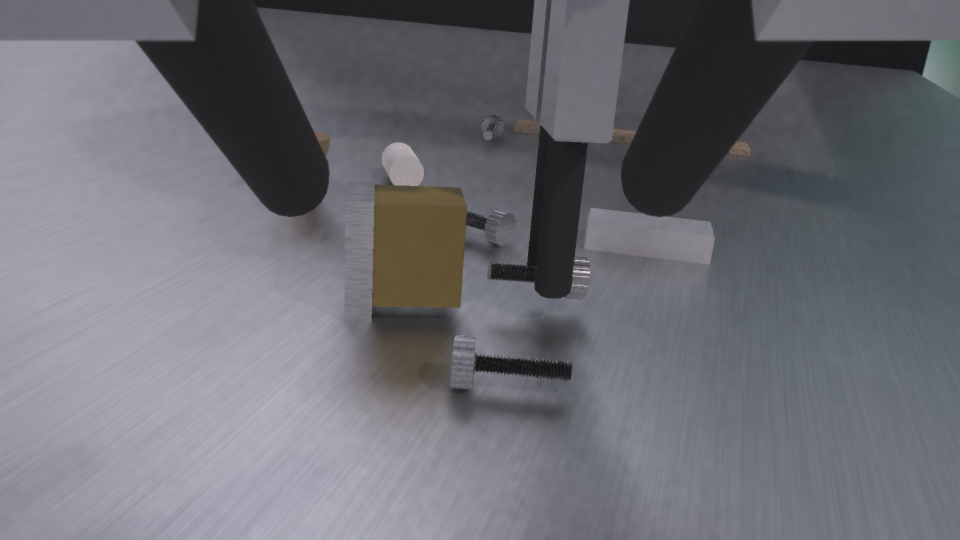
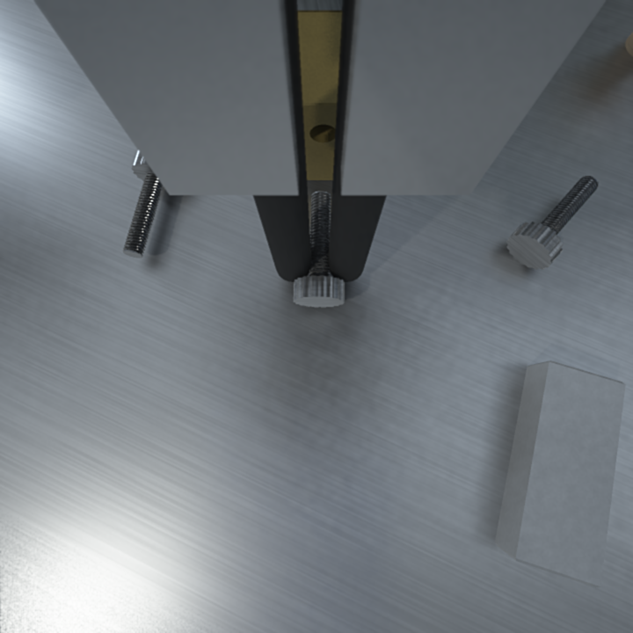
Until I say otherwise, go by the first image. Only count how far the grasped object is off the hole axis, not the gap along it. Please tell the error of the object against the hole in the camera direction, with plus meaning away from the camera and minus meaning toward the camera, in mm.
+4 mm

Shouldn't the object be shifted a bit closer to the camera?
Yes

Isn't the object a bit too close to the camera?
No

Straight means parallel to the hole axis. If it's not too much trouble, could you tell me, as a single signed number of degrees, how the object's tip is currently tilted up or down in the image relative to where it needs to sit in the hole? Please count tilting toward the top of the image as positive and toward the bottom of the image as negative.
+3.1°

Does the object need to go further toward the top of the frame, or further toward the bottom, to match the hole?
Further toward the top
